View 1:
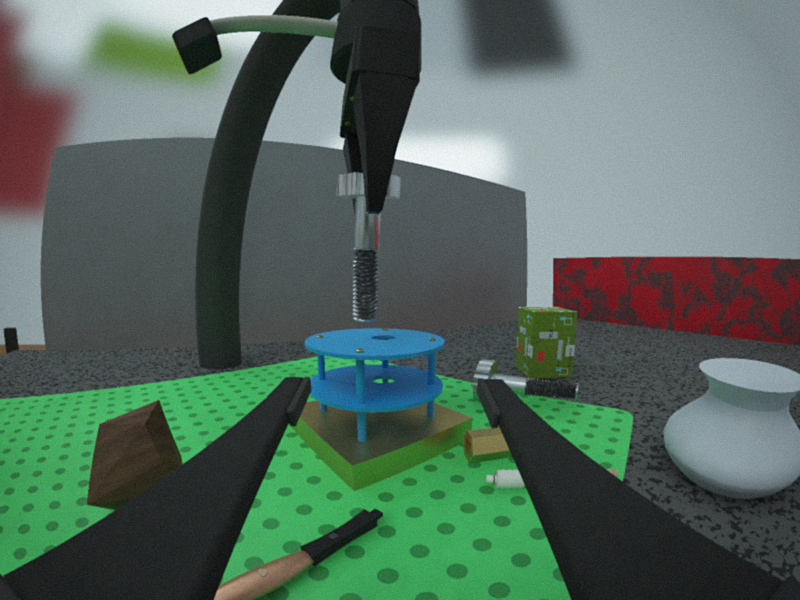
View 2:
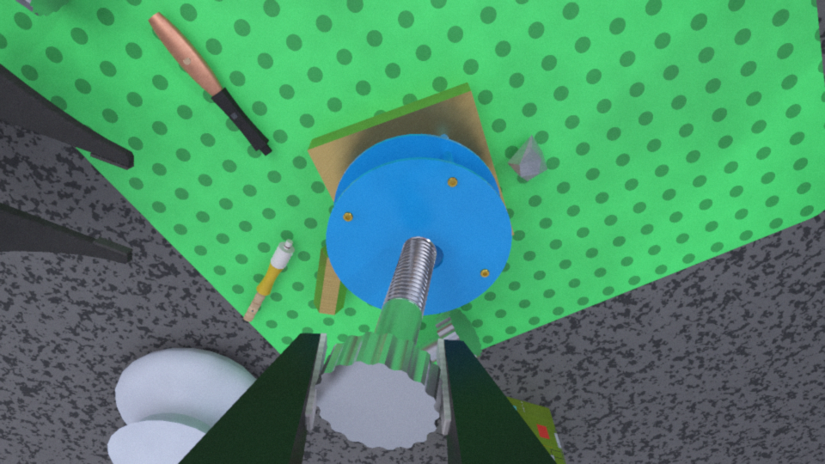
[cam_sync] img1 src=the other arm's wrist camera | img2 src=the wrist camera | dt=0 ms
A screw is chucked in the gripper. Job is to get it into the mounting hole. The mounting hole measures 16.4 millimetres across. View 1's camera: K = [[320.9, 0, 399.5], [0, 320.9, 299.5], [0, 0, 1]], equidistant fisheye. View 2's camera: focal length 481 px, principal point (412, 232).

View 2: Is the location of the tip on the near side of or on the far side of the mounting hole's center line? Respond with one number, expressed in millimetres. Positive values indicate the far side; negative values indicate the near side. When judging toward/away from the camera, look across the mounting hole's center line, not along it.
-14

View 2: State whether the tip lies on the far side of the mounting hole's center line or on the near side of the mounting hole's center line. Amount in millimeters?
Near side, 14 mm

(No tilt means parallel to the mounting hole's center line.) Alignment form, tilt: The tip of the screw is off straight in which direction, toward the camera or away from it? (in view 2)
The tip is off straight by 2° away from the camera.

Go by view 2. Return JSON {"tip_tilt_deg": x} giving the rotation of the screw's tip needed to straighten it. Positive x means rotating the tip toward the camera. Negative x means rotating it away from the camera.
{"tip_tilt_deg": 2}

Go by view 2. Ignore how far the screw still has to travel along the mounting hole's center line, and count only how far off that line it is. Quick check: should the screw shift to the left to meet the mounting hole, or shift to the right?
It should shift to the right.
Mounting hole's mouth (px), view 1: (383, 337)
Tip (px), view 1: (364, 318)
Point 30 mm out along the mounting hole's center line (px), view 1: (383, 292)
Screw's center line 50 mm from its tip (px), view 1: (366, 239)
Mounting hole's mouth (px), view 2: (427, 257)
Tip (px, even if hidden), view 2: (419, 250)
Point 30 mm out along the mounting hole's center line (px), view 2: (430, 296)
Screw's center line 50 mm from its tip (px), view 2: (399, 323)
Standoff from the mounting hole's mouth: 14 mm
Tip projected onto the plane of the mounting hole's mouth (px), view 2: (419, 234)
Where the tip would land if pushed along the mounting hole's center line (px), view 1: (365, 339)

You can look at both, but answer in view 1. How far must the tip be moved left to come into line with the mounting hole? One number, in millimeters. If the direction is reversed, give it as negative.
-12

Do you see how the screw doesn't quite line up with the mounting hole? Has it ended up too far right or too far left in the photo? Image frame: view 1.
It's ended up too far left.
